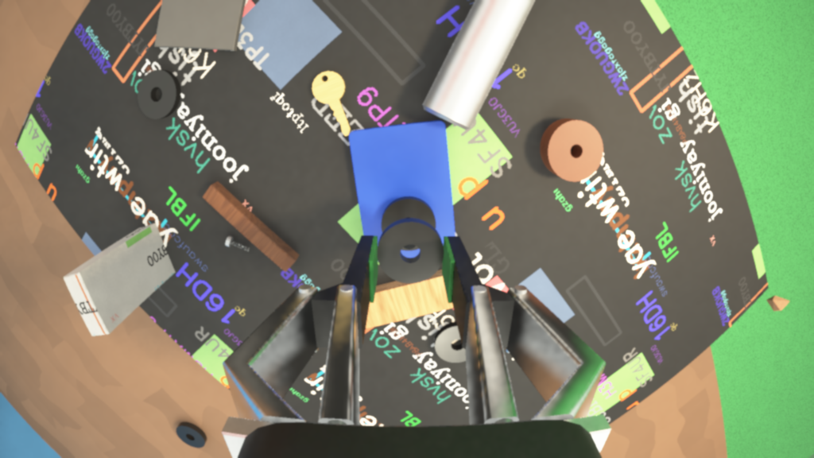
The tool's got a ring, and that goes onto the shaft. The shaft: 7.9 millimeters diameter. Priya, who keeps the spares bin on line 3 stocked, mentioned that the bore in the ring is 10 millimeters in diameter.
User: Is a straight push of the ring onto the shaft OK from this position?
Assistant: Yes. It's lined up and straight, so slide it straight on.
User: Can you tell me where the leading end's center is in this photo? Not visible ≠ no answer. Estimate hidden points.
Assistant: [410, 248]
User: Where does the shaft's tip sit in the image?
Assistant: [409, 242]
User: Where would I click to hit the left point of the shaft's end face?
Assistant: [401, 242]
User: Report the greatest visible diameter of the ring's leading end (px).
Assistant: 65 px
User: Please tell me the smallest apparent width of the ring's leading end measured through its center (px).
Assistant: 60 px
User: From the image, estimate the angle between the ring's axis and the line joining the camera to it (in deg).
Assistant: 22.2°
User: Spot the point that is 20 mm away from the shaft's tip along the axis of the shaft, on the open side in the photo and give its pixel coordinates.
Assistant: [409, 257]
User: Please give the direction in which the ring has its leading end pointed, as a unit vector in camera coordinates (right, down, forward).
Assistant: [-0.01, -0.33, 0.94]
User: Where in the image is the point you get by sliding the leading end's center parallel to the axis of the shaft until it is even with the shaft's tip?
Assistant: [410, 241]
